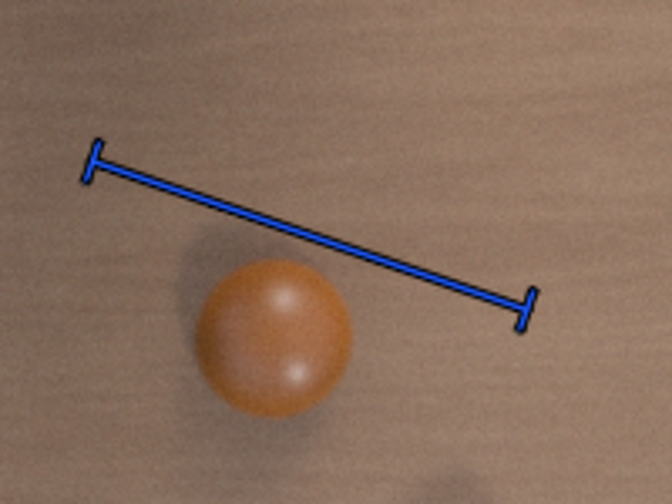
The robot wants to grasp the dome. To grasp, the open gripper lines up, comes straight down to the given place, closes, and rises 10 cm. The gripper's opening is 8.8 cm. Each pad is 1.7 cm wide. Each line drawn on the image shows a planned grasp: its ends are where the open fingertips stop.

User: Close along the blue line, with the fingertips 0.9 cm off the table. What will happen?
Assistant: The fingers miss it, and close on air.
